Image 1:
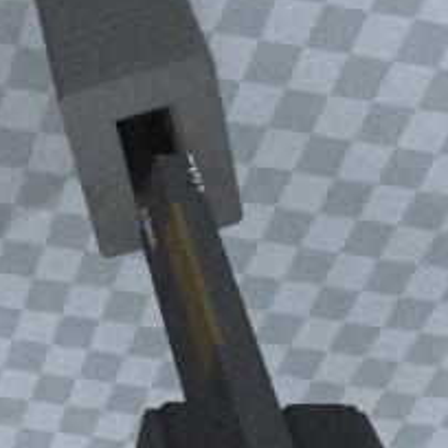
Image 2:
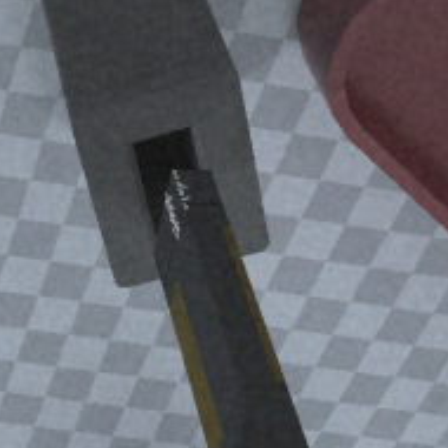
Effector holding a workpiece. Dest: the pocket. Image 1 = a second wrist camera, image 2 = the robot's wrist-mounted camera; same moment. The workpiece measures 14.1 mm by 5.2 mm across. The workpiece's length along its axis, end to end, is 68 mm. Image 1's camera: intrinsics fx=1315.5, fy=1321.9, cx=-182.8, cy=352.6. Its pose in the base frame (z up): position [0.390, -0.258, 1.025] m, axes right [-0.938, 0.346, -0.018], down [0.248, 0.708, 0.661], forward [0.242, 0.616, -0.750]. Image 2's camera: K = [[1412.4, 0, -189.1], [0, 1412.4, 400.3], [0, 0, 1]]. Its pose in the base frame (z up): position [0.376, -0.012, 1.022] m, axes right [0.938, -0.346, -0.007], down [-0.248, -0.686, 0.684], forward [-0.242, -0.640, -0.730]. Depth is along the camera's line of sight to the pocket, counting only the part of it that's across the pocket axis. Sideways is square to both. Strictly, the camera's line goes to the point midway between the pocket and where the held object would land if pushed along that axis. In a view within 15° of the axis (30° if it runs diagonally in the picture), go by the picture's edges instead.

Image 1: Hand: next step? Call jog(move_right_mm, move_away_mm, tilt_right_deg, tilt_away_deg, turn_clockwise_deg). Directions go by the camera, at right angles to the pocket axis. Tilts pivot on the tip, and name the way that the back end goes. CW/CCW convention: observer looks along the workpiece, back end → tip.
jog(-0.1, -1.0, 0, 0, -21)
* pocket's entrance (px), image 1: (153, 162)
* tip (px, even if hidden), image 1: (163, 192)
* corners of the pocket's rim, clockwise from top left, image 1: (116, 124), (170, 108), (190, 198), (138, 213)
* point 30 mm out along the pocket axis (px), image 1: (192, 285)
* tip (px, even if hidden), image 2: (180, 209)
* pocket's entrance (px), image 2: (173, 186)
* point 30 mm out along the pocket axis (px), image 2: (216, 323)
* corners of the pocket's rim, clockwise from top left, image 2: (133, 147), (192, 129), (212, 224), (156, 240)
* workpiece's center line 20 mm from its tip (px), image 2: (209, 302)
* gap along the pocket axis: 6.7 mm
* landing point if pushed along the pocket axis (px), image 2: (171, 181)
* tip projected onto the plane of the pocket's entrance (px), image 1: (155, 167)
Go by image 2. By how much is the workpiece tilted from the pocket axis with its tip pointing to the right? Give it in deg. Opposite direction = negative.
0
